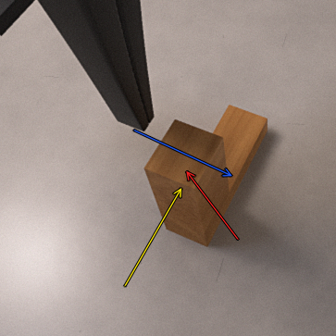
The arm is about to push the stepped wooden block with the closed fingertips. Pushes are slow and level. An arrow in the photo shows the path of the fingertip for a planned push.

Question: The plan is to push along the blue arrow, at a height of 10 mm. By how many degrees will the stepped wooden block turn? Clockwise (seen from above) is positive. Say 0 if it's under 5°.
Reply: 41
